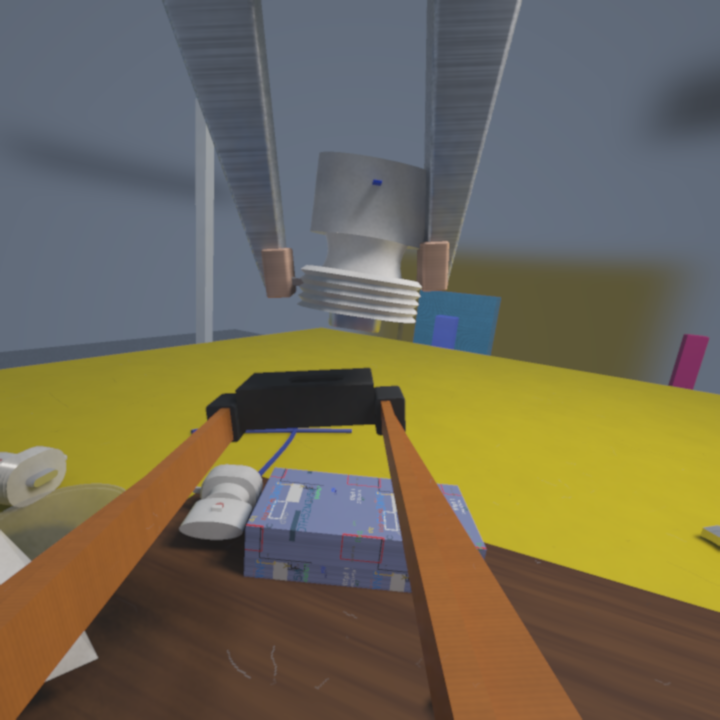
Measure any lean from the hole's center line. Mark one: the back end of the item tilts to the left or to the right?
right
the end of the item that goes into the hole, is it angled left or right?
left
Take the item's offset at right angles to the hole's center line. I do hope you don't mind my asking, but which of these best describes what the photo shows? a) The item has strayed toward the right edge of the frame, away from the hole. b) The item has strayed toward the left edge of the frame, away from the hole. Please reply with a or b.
a
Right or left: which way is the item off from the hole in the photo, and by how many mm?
Right, 14.6 mm
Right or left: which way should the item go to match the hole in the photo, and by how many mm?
Left, 14.6 mm
